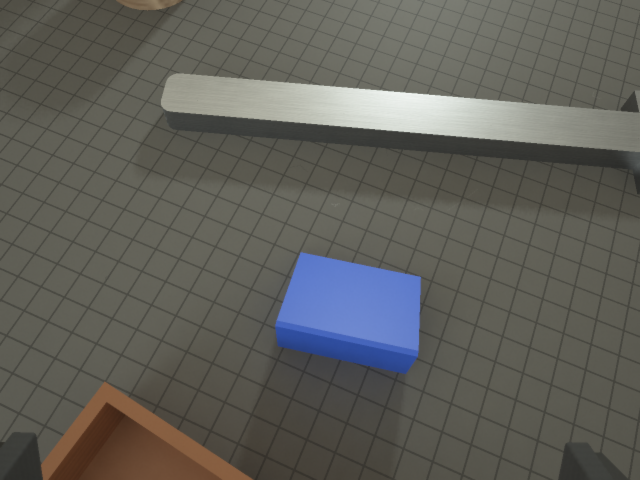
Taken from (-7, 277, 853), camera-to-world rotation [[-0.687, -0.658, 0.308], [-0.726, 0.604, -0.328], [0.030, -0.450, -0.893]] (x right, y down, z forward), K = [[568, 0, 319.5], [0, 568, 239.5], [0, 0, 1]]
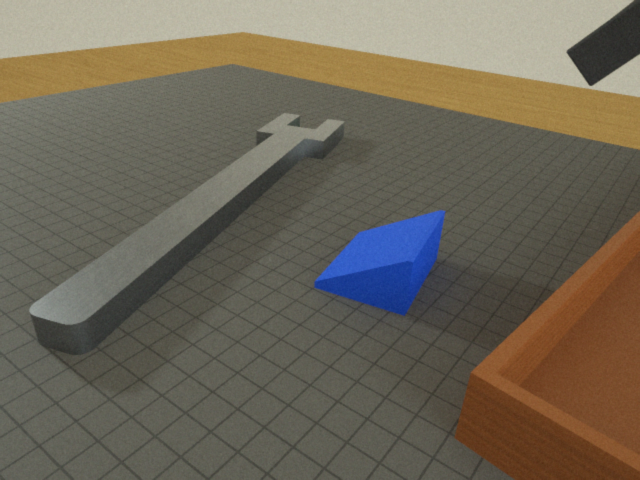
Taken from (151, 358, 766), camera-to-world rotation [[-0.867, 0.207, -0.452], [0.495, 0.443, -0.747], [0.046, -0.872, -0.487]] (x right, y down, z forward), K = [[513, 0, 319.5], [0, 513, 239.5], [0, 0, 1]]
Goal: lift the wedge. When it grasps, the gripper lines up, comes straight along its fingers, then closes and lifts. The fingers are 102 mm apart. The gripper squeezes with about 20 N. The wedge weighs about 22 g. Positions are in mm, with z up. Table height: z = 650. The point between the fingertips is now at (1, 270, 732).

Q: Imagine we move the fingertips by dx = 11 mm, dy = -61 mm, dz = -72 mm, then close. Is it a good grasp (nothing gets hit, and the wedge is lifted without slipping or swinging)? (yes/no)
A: yes
